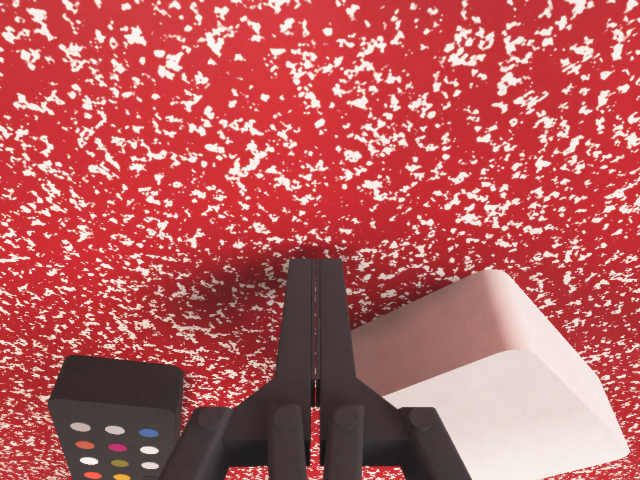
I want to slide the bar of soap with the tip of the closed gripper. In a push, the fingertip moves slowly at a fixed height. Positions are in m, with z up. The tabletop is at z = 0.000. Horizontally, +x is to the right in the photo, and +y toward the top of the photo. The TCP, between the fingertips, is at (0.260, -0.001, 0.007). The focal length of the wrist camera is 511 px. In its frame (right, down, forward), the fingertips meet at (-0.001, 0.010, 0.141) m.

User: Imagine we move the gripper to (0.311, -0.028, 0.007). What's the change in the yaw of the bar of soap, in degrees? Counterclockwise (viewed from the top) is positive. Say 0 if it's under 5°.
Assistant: -15

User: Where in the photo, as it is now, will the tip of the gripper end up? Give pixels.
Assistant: (478, 330)

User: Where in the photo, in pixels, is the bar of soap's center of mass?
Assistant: (487, 397)

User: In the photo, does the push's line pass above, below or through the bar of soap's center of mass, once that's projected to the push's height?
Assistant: Above it
